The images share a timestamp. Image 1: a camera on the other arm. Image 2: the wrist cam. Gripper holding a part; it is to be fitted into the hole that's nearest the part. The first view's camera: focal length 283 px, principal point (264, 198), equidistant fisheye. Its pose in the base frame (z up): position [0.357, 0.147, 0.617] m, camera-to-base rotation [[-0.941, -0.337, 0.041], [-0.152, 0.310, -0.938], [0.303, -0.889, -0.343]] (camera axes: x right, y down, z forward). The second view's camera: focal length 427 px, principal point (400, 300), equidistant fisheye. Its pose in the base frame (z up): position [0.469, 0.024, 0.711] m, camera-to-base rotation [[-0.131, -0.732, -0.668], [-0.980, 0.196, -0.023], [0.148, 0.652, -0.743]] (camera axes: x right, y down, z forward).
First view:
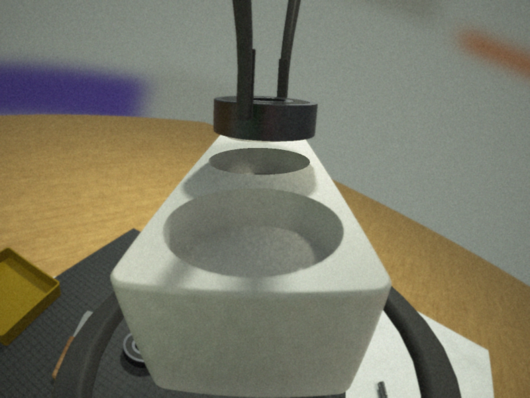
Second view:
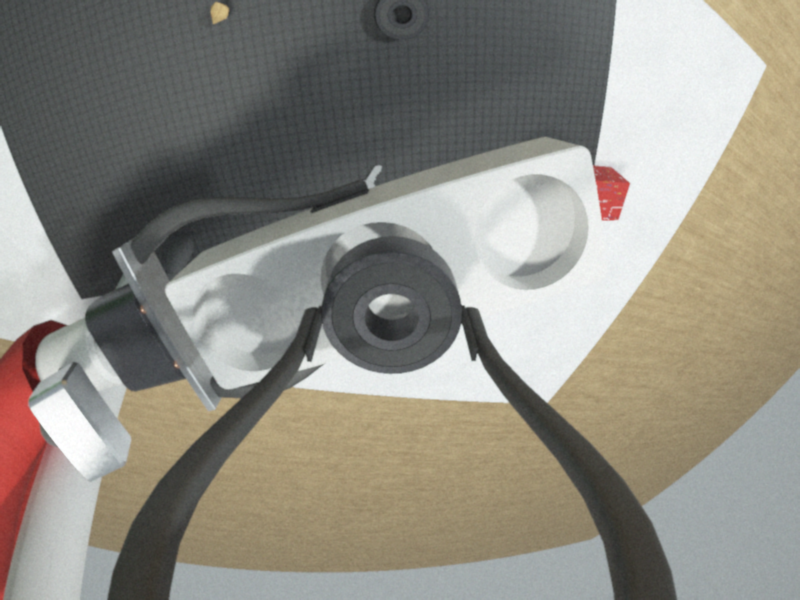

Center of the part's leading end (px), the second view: (391, 298)
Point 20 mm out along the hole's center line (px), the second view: (380, 305)
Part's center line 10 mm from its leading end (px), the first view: (265, 107)
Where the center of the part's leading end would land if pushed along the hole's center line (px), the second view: (391, 283)
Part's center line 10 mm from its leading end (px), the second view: (391, 312)
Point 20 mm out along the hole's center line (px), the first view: (259, 113)
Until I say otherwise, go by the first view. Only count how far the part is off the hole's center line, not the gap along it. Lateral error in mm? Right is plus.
2.1 mm
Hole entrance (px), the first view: (259, 158)
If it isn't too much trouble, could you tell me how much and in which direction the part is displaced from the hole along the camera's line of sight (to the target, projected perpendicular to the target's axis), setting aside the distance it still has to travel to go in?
3.2 mm away from the camera
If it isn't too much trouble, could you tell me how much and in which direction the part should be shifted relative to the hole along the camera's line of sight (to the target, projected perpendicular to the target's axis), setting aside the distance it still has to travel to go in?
3.2 mm toward the camera
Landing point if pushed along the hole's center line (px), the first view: (263, 157)
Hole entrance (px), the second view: (381, 281)
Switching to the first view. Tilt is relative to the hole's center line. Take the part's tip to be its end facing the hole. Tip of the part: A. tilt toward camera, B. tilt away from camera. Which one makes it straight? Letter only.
A
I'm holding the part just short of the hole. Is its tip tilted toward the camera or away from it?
Away from the camera.
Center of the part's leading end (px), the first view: (264, 130)
